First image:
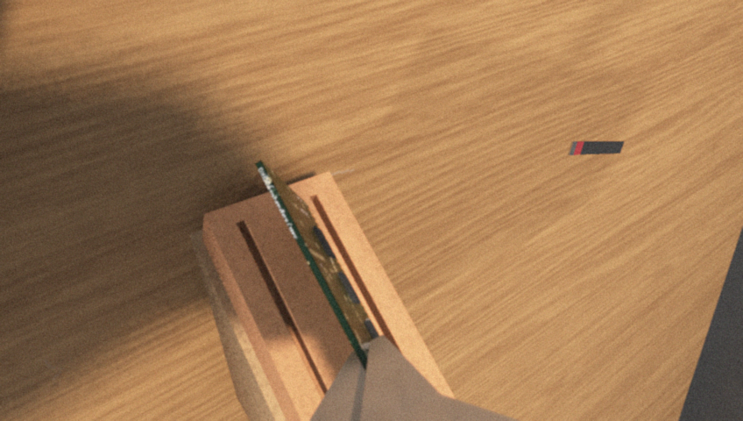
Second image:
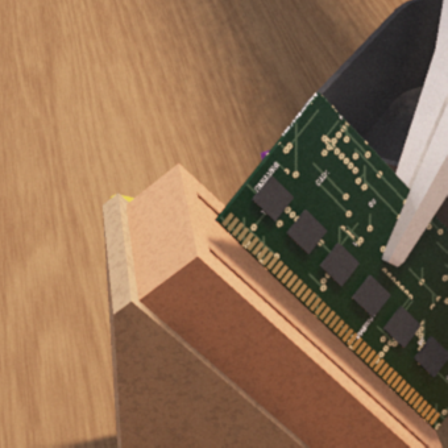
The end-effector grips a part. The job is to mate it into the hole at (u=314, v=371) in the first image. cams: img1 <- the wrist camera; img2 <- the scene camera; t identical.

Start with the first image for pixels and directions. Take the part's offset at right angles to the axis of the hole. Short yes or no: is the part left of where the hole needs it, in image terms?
No
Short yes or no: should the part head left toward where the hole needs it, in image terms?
Yes
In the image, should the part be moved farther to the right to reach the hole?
No
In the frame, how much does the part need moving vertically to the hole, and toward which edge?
7 mm, toward the bottom edge
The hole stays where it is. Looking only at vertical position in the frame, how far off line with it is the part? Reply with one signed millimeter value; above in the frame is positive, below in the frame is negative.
+7 mm
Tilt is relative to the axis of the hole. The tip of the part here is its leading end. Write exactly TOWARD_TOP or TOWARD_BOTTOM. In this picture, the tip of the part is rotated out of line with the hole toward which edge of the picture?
TOWARD_TOP
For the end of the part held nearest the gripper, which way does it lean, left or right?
left
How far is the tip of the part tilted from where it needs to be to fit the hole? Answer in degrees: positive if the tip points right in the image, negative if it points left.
+25°
